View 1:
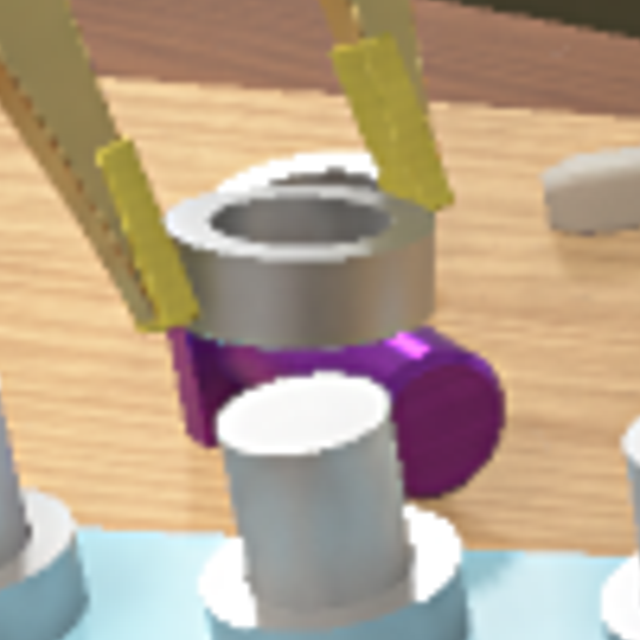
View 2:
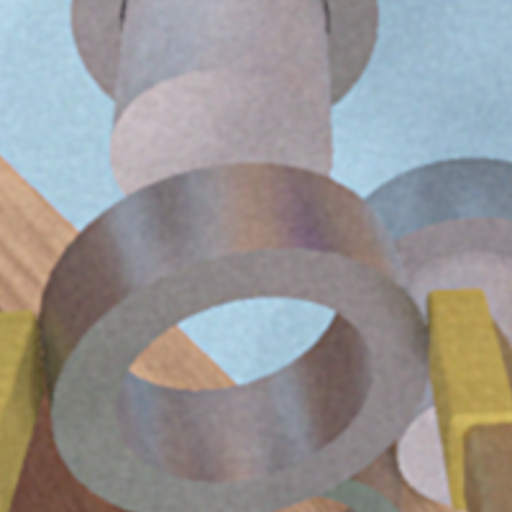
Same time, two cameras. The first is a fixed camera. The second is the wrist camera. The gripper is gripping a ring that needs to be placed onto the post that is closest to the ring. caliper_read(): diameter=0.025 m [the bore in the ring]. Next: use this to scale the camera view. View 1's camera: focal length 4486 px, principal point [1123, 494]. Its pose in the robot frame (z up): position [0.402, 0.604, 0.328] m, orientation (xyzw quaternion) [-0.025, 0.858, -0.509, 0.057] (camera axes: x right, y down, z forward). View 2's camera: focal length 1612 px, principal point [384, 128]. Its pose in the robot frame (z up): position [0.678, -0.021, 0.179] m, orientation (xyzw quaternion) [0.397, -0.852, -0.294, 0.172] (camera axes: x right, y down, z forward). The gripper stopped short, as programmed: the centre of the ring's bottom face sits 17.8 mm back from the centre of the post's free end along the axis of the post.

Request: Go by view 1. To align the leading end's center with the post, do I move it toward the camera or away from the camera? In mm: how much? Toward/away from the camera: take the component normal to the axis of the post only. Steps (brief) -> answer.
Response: View 1: leading end at [300, 309], post at [302, 414]
View 2: leading end at [222, 303], post at [222, 157]
Let g be the gap along the axis, d the offset away from view 1's camera, and s the offset to the right in view 1
s ≈ 2.3 mm
In view 1 it looks 14.4 mm out along the axis: 0.9 g + 0.44 d = 14.4
In view 2 it looks 14.8 mm out along the axis: 0.65 g - 0.67 d + 0.35 s = 14.8
Solving: g = 17.8 mm, d = -3.6 mm
So: Away, 3.6 mm

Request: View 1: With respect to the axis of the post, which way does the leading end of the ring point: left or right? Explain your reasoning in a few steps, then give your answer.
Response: Leading end at [300, 309]
10 mm back along its center line: [300, 239]
If it were straight, that would be at [289, 244]
The difference has a component of 11.8 px right
At about 7.36 px/mm, that's 11.8 / 7.36 = 1.6 mm
Its tail end leans asin(1.6 / 10) = 9° that way, so its leading end points left
So: Left

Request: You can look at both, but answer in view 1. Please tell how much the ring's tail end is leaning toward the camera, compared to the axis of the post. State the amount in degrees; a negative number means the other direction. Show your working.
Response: If it were straight, the ring would be seen about 65° from end-on
It's seen about 73° from end-on
Its tail end leans 73 - 65 = 8° away from the camera, so its leading end points toward the camera
So: -8
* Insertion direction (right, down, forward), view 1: [0.07, 0.88, 0.47]
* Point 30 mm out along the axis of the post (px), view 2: [216, 365]
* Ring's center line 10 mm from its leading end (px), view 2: [241, 373]
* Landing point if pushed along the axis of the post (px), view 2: [225, 186]
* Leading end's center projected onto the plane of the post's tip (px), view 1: [321, 422]
